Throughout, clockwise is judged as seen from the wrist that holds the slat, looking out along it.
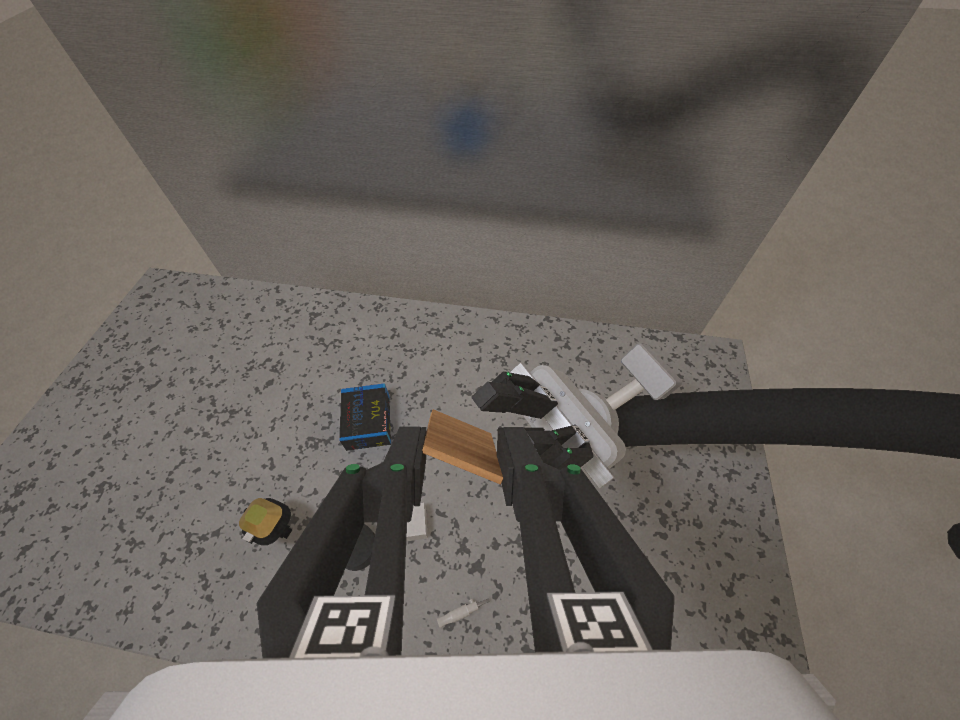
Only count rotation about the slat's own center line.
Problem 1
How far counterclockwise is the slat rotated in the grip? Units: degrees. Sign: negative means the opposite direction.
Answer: -22
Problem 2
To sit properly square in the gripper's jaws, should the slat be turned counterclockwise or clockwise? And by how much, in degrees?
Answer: 22 degrees counterclockwise
